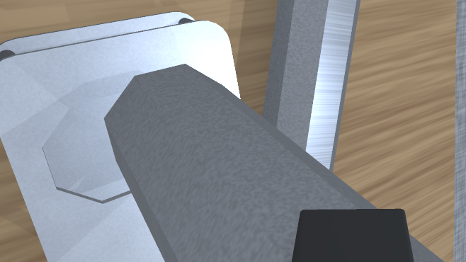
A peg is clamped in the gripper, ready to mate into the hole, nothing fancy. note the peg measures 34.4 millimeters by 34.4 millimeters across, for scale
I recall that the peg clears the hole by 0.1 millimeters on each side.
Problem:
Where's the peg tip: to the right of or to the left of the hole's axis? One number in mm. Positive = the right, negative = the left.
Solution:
14.9
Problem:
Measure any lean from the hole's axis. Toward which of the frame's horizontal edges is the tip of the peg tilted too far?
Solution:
Toward the top edge
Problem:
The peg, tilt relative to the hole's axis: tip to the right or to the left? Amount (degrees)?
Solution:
Left, 1.1°
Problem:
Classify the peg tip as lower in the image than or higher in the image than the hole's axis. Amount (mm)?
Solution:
Higher, 10.5 mm
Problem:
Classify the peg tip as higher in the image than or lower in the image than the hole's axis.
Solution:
Higher
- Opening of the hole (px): [113, 148]
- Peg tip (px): [171, 121]
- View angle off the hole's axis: 22.0°
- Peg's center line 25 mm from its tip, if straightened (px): [198, 148]
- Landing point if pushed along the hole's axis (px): [159, 108]
